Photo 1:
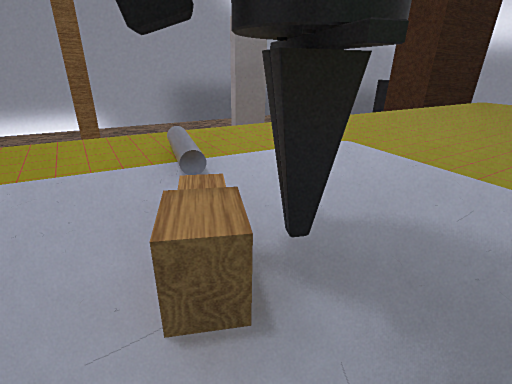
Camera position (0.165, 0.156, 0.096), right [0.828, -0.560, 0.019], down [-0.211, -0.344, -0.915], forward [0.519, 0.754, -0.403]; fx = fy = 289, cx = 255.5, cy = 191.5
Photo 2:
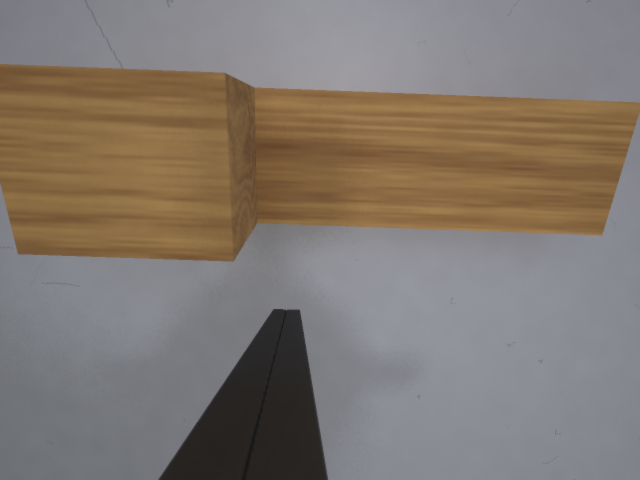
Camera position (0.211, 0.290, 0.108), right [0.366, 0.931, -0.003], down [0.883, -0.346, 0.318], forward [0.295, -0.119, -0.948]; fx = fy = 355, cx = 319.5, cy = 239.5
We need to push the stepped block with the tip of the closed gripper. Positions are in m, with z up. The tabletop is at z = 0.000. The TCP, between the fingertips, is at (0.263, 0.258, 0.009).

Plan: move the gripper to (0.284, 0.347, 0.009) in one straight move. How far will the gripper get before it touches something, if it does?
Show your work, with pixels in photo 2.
Path of the gripper's tip: (287, 322) to (581, 286)
Height above the table: 0.009 m to 0.009 m
Nothing is in the way.
Answer: All the way

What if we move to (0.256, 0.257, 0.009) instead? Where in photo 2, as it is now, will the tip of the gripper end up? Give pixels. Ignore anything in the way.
(275, 305)
